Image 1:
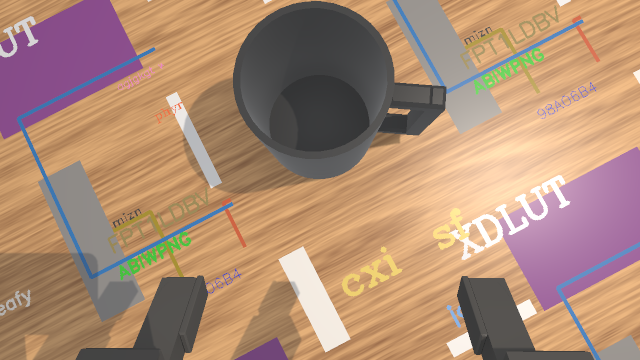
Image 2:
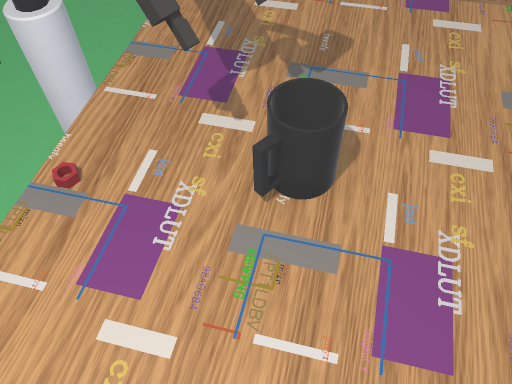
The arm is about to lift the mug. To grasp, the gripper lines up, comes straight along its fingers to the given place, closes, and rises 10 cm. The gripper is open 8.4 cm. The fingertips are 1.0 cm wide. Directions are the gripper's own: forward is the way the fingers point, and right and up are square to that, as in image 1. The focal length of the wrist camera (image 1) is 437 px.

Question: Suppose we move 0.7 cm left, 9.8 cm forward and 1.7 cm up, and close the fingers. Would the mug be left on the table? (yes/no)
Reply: no
